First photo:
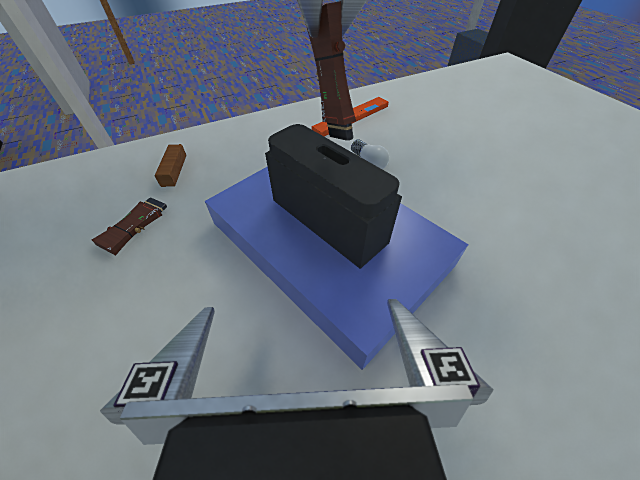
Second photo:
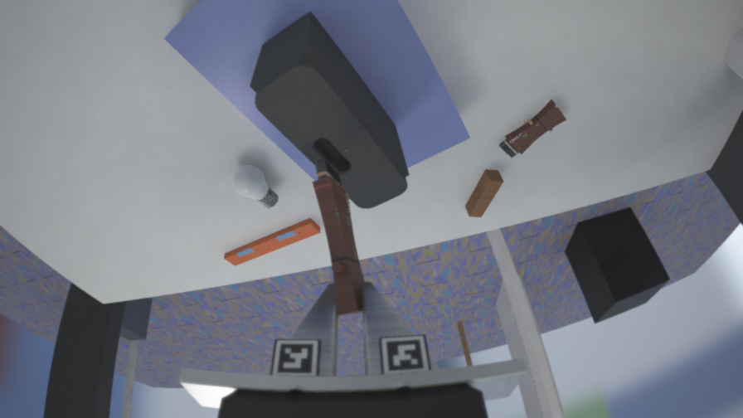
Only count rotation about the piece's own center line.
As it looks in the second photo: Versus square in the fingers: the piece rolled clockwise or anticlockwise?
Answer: anticlockwise
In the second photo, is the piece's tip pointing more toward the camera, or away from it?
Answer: away
